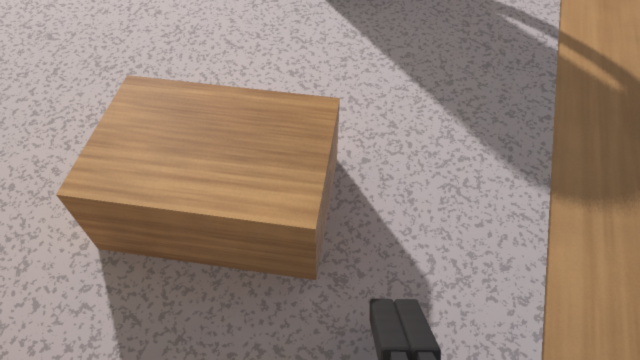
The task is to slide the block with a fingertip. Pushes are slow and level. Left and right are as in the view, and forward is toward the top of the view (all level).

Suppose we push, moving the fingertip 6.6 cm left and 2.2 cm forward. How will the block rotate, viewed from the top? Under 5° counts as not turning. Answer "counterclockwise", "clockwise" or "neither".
neither

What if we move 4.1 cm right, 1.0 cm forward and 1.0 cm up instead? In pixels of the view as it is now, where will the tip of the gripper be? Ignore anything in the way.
(518, 269)

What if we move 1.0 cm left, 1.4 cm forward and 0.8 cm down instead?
(359, 281)
